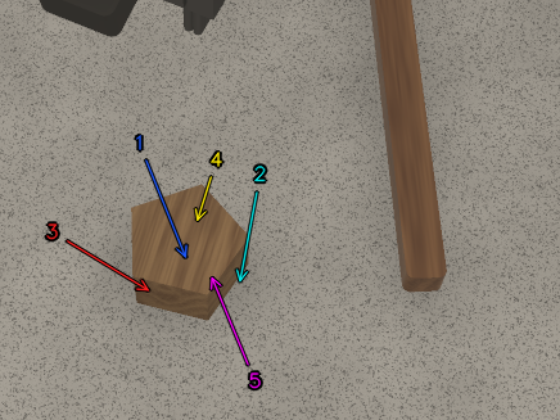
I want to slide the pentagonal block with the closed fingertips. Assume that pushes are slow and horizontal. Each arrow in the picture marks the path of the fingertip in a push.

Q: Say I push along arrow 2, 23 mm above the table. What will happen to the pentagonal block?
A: It slides, and turns clockwise by about 35° (seen from above).
